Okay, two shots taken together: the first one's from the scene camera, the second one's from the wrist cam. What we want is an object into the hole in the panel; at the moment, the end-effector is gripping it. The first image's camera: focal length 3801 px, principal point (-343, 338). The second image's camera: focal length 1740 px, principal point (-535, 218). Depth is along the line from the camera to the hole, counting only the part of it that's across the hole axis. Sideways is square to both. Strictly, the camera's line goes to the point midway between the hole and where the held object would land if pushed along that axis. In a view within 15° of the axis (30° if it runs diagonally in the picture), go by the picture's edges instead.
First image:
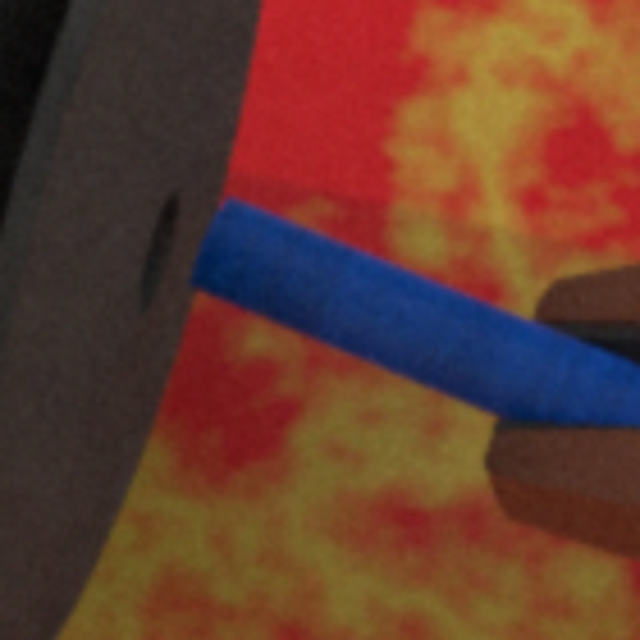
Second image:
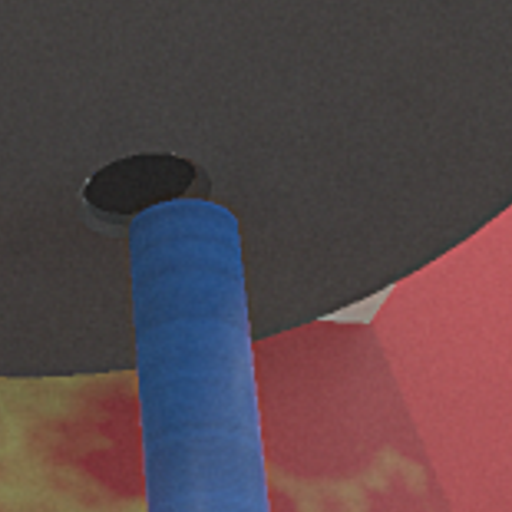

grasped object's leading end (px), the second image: (182, 230)
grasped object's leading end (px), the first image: (211, 242)
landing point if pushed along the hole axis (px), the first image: (167, 230)
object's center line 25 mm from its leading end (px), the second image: (204, 480)
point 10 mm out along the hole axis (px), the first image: (266, 282)
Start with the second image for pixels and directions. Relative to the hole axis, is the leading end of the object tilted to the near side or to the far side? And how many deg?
near side, 1°
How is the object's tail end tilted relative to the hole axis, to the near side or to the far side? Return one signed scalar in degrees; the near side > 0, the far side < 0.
-1
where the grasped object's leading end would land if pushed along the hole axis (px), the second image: (172, 195)
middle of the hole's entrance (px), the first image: (158, 254)
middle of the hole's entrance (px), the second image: (142, 196)
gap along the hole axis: 4.1 mm
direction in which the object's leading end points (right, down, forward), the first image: [-0.88, -0.39, 0.28]
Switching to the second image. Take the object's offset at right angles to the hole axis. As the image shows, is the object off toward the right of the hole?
Yes
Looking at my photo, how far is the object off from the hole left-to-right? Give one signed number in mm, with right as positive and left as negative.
+2.5 mm
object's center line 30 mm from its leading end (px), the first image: (525, 374)
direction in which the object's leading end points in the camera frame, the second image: [0.17, -0.80, 0.58]
